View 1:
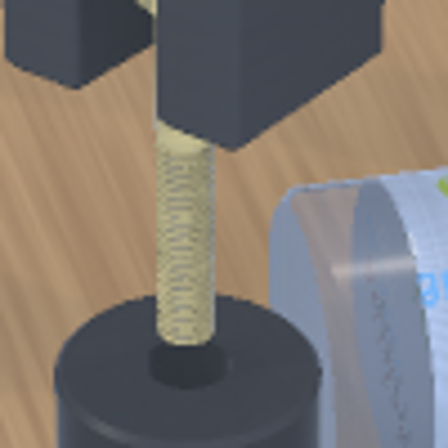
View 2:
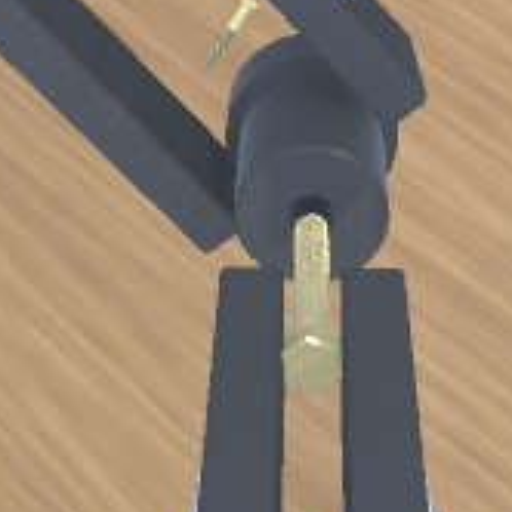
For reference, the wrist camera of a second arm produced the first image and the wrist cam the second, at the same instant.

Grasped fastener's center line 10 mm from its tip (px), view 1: (185, 163)

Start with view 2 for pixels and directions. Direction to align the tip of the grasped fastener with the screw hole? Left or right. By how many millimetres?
0 mm

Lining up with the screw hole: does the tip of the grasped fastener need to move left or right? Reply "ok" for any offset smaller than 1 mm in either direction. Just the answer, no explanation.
ok
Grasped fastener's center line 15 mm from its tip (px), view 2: (312, 321)
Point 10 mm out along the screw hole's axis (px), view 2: (311, 275)
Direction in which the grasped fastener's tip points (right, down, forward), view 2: [0.05, -0.35, 0.94]
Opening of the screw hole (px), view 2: (311, 217)
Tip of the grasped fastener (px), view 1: (186, 330)
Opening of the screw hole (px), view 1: (187, 363)
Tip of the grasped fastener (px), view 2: (311, 228)
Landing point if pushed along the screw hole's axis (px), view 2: (311, 217)
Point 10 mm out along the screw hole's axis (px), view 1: (186, 199)
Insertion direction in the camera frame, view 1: [0.02, 0.89, 0.45]
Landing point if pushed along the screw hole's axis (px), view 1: (186, 363)

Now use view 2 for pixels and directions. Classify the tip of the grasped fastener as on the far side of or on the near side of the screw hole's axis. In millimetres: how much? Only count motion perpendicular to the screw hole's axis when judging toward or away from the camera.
0 mm

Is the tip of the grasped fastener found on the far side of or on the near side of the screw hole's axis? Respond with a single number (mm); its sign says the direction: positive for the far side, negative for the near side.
0
